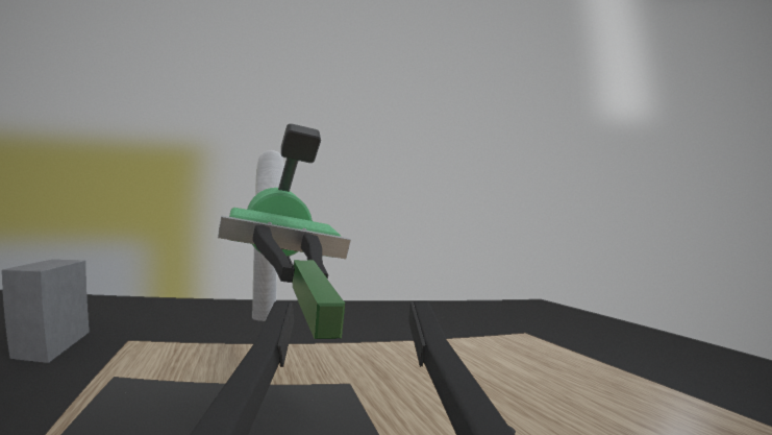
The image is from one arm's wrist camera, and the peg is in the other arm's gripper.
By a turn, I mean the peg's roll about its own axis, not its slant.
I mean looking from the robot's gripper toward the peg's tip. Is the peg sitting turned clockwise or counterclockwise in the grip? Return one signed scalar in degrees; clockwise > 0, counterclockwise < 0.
7
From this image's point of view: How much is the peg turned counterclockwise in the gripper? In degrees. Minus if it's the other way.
7
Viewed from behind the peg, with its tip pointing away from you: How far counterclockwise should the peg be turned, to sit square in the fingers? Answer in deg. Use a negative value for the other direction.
7
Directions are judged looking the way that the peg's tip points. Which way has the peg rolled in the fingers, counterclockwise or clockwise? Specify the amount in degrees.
clockwise, 7 degrees
